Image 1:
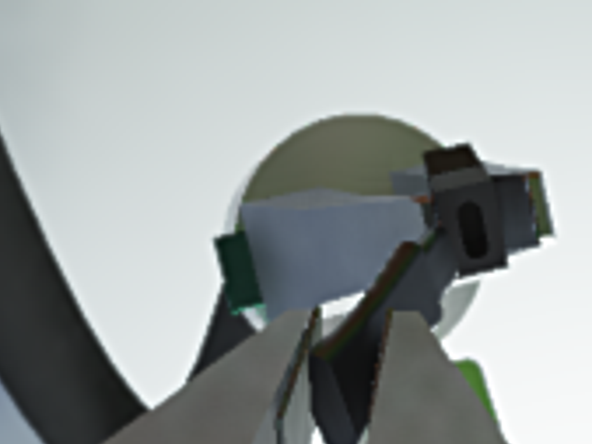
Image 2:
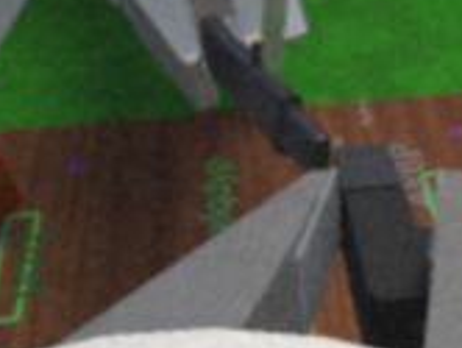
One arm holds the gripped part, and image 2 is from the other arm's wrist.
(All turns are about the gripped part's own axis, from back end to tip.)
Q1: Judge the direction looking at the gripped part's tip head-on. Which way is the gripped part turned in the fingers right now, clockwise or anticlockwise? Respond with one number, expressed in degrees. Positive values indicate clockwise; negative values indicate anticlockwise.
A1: 18
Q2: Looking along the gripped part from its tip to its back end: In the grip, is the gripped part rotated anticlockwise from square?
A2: no
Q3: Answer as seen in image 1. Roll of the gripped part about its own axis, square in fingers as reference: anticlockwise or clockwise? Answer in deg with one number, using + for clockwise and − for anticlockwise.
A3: -18
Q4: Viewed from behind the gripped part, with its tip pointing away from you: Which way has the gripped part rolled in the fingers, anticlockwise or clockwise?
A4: anticlockwise
